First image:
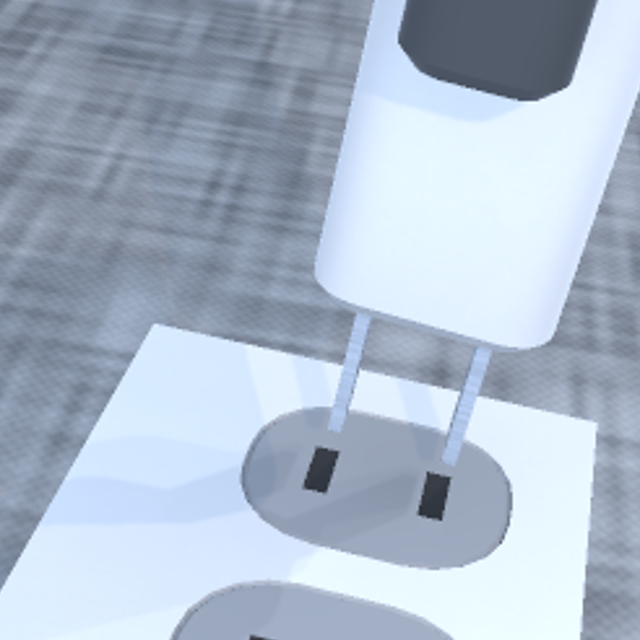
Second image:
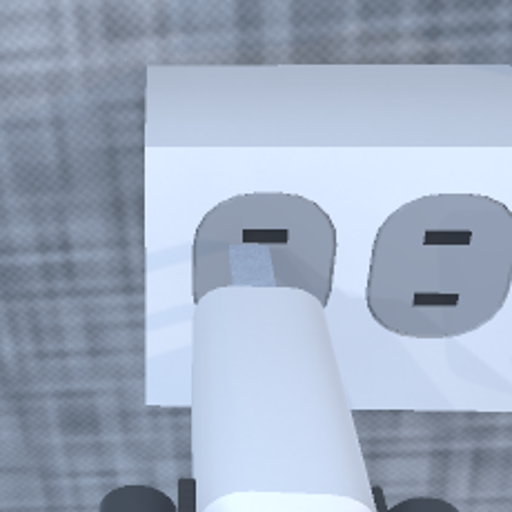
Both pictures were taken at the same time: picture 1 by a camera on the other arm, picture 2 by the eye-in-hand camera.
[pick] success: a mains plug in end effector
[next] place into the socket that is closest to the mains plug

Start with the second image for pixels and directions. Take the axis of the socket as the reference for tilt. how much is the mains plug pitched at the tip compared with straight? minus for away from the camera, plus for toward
-4°

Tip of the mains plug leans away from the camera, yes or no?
Yes

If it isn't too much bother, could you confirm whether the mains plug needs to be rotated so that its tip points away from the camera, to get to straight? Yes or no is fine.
No

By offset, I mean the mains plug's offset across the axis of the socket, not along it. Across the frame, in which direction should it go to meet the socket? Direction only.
right

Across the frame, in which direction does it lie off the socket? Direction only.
left

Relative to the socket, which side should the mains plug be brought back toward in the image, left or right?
Right

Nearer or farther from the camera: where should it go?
farther
